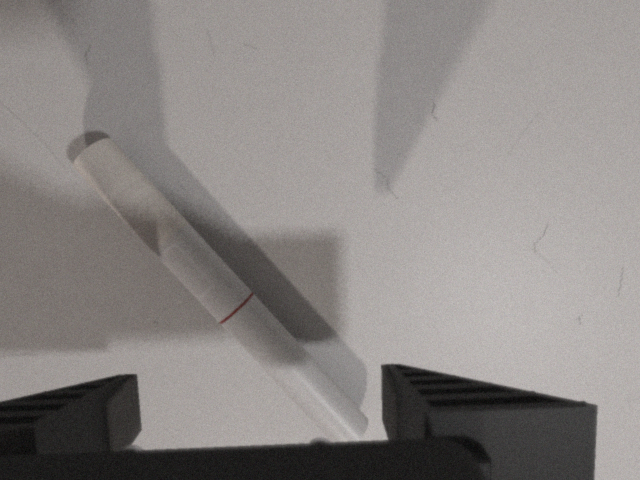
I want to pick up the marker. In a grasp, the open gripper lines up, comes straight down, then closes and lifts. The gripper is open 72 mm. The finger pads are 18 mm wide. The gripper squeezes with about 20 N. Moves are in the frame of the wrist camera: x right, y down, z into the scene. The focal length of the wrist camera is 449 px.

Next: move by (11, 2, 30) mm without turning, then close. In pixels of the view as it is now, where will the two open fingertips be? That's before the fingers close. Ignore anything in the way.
(204, 378) and (401, 370)

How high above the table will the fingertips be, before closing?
13 mm

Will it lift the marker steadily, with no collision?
No.
